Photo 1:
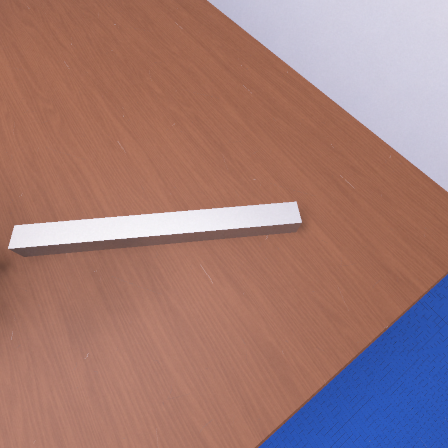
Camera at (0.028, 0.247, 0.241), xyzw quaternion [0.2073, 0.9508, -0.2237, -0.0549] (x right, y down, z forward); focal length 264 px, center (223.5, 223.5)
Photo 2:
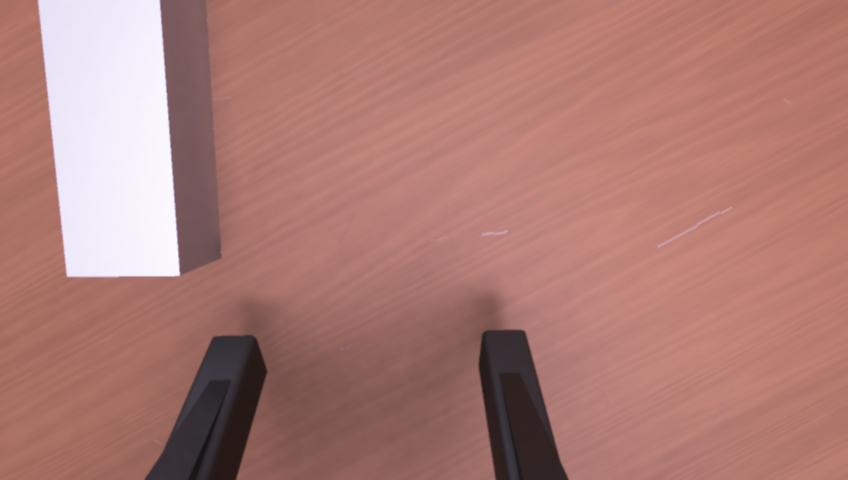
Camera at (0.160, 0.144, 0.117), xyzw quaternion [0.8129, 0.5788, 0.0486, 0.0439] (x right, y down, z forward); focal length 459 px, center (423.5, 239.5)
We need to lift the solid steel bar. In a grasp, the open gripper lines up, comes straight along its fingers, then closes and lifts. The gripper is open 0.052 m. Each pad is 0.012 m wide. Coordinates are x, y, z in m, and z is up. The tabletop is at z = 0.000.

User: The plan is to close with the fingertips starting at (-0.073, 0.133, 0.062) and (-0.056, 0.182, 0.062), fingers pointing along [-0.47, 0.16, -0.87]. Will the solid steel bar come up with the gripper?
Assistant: No
